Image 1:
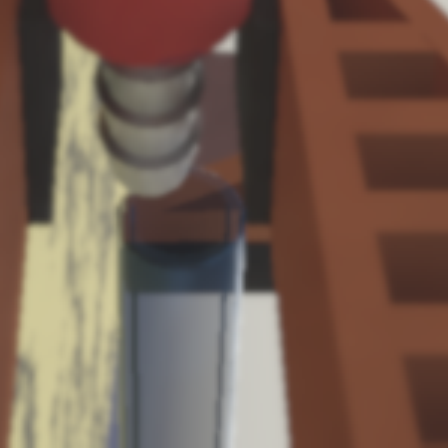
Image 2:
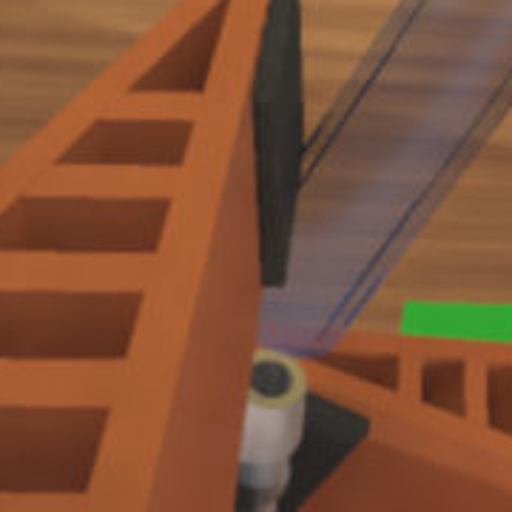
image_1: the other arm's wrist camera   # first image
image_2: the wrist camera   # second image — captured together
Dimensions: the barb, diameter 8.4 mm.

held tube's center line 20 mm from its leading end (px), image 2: [395, 140]
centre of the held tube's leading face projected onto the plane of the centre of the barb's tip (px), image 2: [254, 401]
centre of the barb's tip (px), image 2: [270, 378]
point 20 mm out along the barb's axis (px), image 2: [316, 216]
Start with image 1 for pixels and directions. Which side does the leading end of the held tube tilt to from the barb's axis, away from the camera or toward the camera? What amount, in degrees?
away, 15°
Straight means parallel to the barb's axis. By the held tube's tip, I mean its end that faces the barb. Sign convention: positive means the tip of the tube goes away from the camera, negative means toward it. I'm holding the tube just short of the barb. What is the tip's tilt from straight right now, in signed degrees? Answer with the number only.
15
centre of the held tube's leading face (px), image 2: [282, 301]
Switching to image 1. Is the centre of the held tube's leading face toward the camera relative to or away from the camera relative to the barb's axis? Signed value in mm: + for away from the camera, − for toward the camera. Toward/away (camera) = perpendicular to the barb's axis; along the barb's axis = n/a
1.2
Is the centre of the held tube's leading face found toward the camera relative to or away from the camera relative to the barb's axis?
away
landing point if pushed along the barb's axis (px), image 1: [182, 145]
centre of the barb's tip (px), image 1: [150, 158]
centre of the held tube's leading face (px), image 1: [180, 214]
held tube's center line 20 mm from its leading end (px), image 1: [177, 356]
